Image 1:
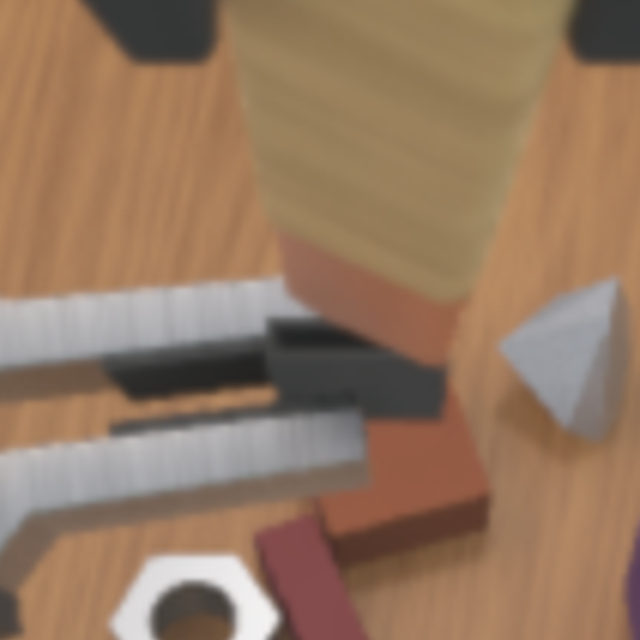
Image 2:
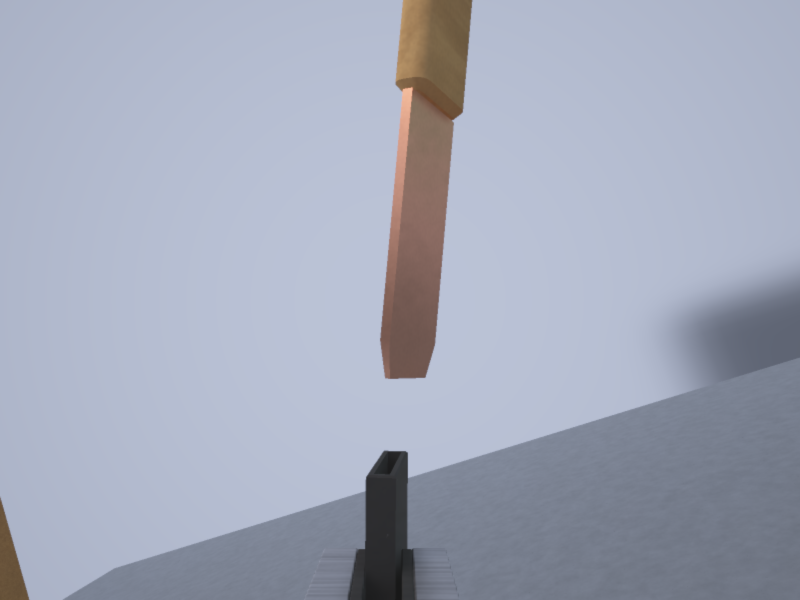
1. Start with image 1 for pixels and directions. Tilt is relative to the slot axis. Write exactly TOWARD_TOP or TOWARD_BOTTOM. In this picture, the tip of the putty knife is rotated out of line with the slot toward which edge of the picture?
TOWARD_TOP

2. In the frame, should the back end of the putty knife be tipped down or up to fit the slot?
up

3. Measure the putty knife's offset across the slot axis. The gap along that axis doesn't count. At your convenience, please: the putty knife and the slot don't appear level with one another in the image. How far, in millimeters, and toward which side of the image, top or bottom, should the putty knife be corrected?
Toward the top, 3.6 mm

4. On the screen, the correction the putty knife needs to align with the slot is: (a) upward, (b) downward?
(a) upward

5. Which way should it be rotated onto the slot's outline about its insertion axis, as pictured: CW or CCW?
CCW

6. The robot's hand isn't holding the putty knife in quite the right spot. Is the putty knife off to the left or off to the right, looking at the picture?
It's off to the right.

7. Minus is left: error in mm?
1.7 mm
